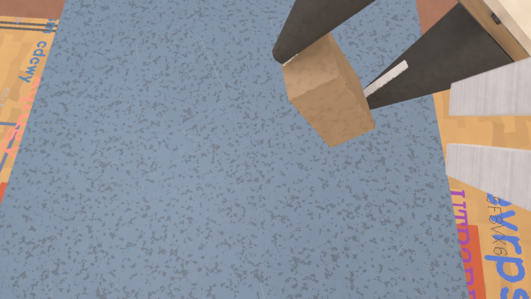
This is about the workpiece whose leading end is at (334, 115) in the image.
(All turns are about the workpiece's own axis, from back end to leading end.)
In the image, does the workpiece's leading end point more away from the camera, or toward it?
Toward
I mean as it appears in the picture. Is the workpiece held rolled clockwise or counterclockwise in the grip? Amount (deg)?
Clockwise, 16 deg
